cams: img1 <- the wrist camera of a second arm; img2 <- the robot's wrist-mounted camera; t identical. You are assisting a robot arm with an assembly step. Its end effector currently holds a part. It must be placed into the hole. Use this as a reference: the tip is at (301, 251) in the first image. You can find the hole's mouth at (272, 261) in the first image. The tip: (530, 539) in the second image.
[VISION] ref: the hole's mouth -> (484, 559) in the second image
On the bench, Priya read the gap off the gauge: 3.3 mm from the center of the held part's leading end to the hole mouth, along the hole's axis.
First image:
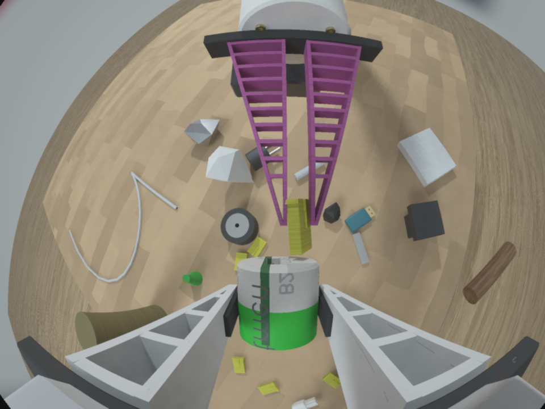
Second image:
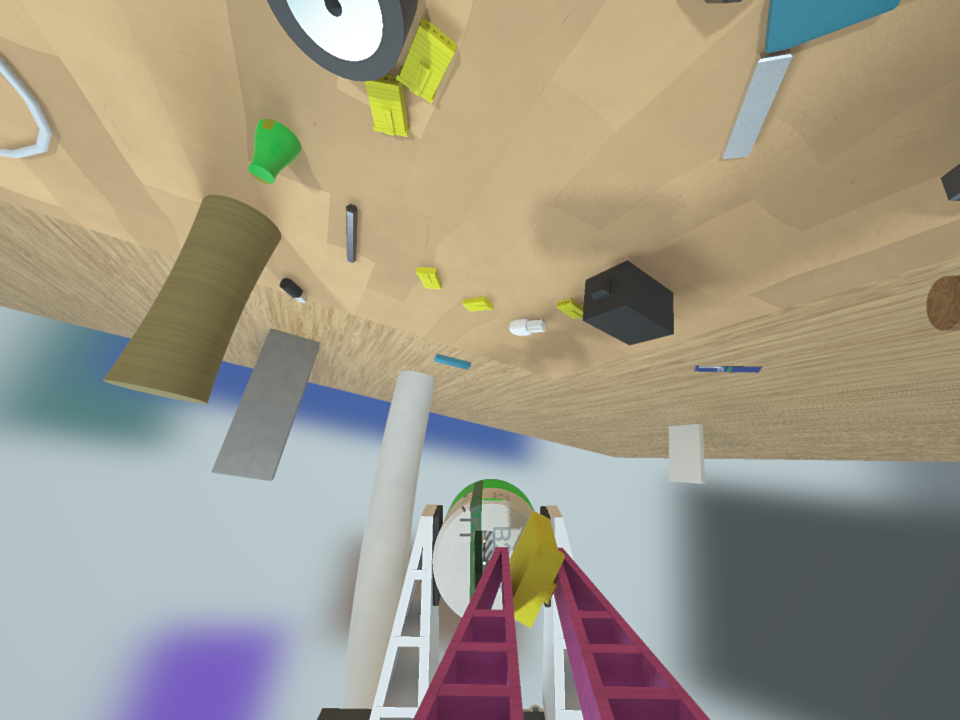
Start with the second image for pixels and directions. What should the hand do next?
Swing the part's tail end 4° right and 3° towards the camera, pivoting on its tip. Turn it 27° counterclockwise, as seen from its tail end. Shift the part 13.7 mm left and 5.1 mm away from the camera. Then guide it straight in.
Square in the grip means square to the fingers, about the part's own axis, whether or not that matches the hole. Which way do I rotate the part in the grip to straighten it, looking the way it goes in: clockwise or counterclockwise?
counterclockwise
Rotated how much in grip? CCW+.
-27°
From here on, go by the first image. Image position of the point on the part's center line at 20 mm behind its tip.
(298, 207)
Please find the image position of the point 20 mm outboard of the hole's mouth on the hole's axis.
(272, 214)
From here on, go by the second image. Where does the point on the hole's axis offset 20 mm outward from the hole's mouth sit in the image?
(482, 594)
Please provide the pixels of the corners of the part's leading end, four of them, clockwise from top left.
(533, 509), (550, 519), (527, 568), (509, 558)
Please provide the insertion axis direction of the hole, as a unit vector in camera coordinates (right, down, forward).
[0.01, 0.16, 0.99]
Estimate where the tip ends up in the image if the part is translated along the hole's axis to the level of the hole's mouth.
(528, 535)
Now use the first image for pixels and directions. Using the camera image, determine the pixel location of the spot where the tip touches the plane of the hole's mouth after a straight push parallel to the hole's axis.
(301, 258)
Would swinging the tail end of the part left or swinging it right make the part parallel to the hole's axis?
Right
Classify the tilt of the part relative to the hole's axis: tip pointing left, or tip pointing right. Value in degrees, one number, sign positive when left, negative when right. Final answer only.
-4
